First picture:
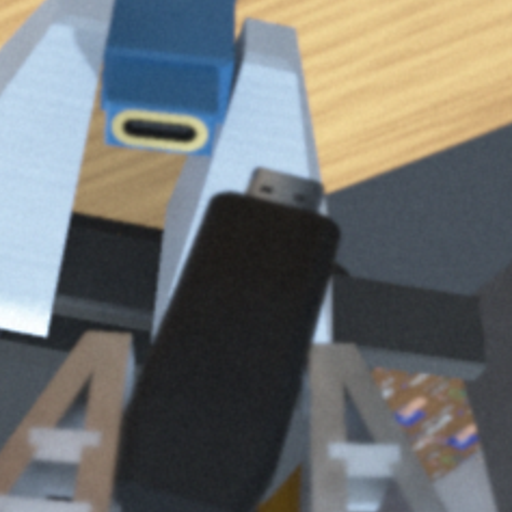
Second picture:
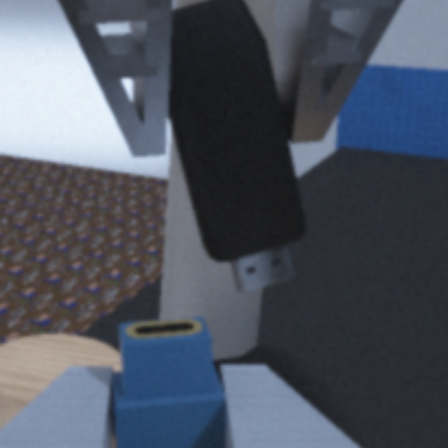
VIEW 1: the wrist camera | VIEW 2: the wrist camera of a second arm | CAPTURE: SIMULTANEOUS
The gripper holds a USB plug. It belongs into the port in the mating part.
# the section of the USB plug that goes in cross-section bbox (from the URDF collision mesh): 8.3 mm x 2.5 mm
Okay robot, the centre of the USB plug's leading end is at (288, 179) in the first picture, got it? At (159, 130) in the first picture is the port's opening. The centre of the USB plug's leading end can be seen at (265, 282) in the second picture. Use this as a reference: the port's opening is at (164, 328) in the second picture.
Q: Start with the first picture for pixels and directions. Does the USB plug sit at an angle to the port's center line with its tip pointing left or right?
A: Right
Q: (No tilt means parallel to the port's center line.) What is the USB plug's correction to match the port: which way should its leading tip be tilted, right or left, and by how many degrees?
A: Left, 14 degrees
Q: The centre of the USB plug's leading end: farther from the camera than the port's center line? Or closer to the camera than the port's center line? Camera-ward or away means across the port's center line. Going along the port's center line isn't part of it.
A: Farther
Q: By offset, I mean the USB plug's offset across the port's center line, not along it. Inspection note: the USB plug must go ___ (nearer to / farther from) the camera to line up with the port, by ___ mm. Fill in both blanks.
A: Nearer to, 1.5 mm
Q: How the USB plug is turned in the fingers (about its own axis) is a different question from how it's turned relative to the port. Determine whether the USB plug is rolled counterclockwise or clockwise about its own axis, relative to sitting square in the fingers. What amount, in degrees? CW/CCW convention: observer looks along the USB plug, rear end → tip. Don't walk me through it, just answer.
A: 3 degrees clockwise
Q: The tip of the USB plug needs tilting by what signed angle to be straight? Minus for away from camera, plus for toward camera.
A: -6°
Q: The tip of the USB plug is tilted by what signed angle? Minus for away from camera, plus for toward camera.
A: +6°
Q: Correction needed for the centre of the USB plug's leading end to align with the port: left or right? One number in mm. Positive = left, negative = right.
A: 14.5
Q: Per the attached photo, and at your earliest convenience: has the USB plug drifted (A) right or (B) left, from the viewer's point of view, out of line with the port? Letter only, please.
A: A
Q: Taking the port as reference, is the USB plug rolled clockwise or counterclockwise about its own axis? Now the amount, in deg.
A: 2 degrees counterclockwise
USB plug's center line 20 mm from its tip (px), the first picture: (241, 325)
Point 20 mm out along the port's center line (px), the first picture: (143, 258)
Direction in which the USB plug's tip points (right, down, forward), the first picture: [0.31, -0.65, 0.69]
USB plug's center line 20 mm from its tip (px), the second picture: (234, 153)
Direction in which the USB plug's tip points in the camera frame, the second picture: [0.26, 0.92, 0.28]
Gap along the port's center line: 5.7 mm
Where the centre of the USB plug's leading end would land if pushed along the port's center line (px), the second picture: (266, 320)
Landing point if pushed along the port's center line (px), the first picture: (287, 146)
